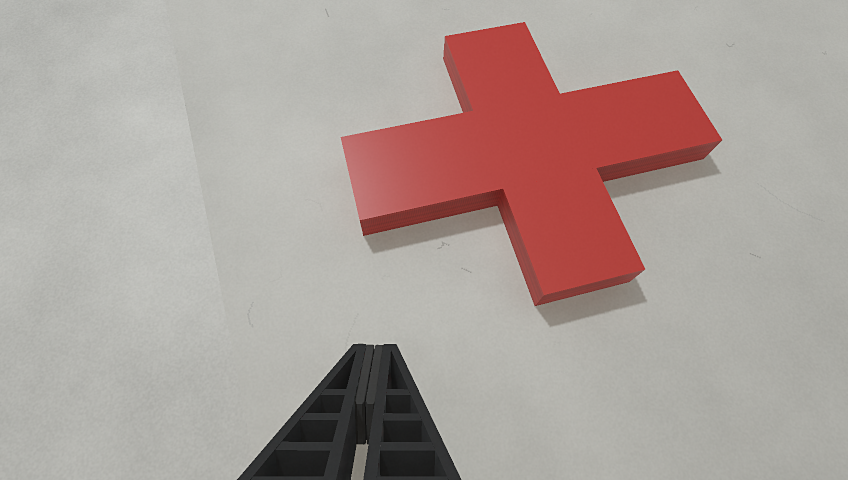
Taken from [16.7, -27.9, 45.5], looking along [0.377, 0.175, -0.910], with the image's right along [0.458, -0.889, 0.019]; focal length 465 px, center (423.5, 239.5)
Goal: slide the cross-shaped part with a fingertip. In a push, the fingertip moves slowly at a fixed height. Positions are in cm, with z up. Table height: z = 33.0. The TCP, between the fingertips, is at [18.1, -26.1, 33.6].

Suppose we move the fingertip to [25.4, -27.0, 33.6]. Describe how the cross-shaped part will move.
It slides along with almost no turn.

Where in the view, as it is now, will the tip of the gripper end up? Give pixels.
[518, 160]

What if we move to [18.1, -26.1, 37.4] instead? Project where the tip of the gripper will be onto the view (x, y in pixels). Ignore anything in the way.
[359, 325]

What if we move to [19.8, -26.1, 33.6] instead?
[408, 303]
